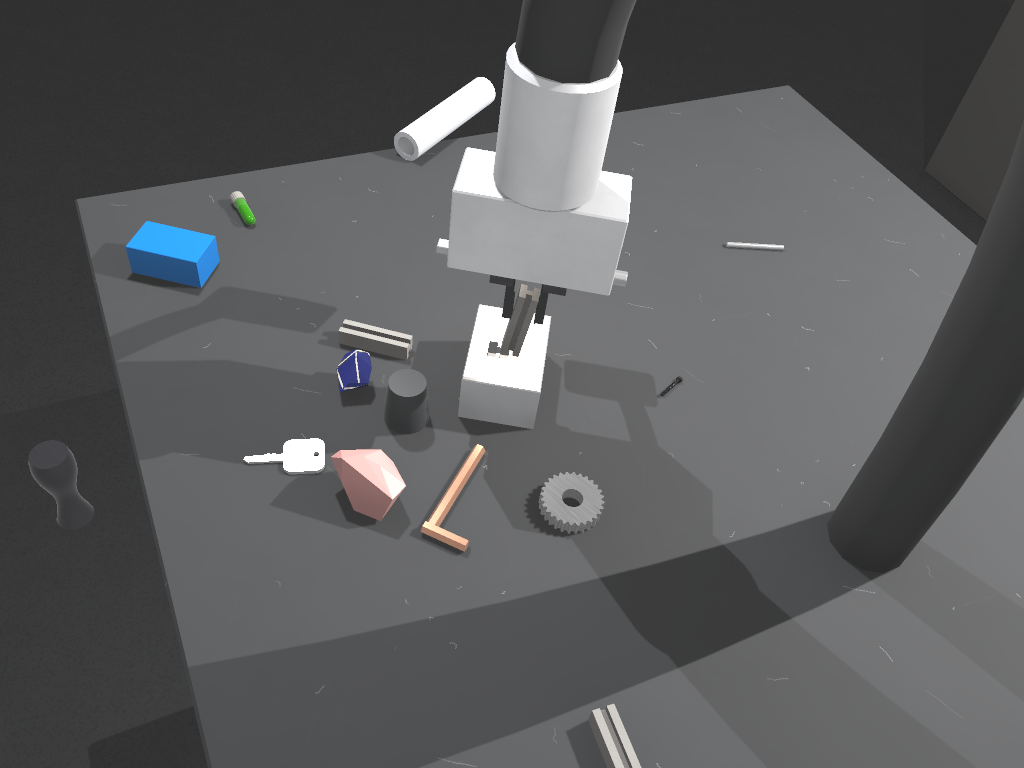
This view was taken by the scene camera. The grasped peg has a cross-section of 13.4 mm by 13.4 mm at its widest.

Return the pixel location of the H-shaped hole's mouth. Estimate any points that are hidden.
x=498, y=350
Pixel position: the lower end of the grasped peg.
x=510, y=348
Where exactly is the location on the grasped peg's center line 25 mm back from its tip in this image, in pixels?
x=519, y=323
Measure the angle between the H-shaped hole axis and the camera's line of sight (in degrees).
45
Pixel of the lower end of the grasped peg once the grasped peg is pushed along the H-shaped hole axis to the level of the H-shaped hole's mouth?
x=509, y=352
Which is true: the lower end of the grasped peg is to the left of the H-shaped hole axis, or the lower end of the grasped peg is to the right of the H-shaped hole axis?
right
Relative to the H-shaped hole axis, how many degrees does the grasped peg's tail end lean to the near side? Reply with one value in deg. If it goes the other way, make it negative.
-1
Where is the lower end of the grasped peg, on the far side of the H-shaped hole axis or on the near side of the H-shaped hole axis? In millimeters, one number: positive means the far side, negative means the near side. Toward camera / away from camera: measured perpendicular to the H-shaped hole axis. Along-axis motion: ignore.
-0.4
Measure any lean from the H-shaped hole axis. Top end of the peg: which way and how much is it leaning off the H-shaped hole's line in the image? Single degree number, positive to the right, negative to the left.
8°
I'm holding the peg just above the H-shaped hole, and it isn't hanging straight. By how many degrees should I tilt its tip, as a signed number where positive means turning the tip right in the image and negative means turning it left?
8°
